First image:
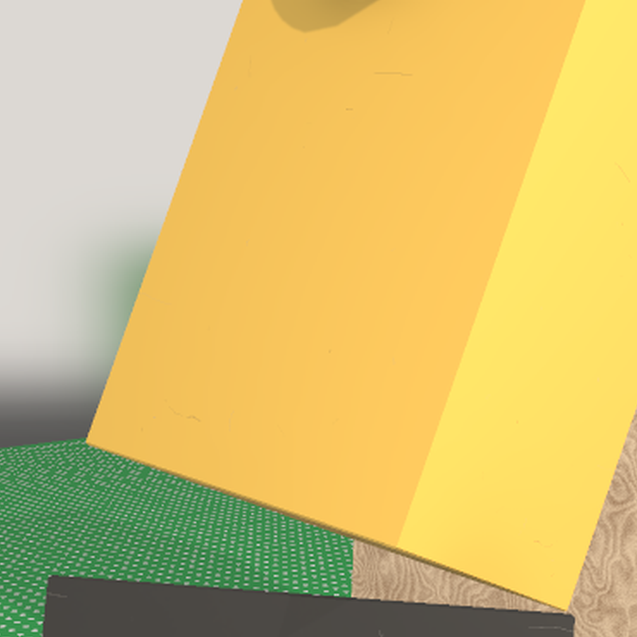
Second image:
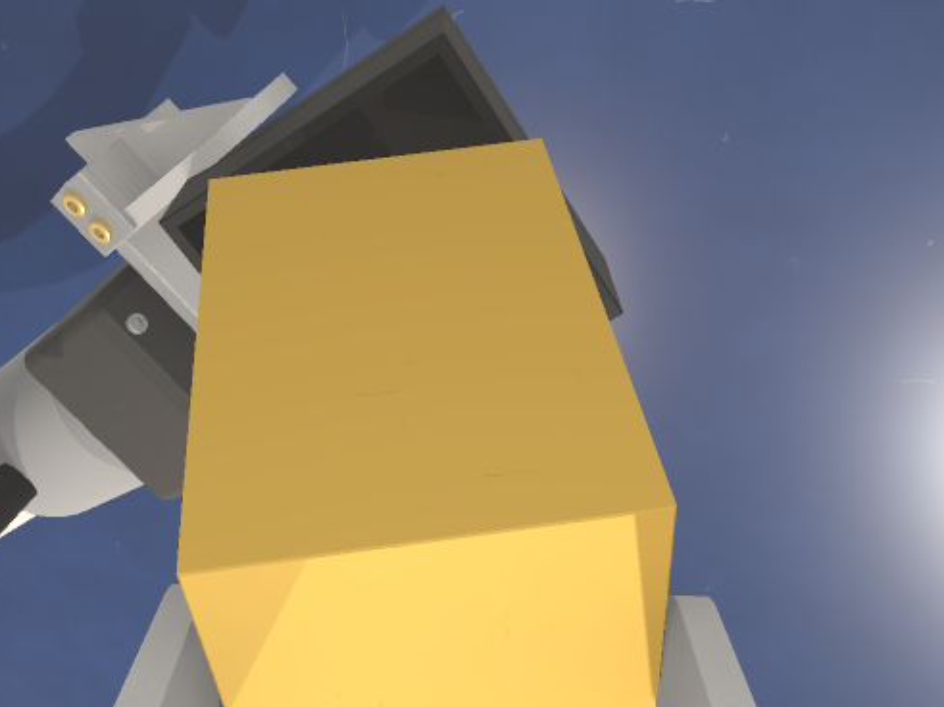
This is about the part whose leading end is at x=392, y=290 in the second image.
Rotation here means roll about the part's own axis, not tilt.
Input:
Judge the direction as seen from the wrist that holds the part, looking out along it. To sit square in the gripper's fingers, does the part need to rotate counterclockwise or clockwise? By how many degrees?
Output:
5° clockwise
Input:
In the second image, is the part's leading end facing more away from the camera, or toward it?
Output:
Away
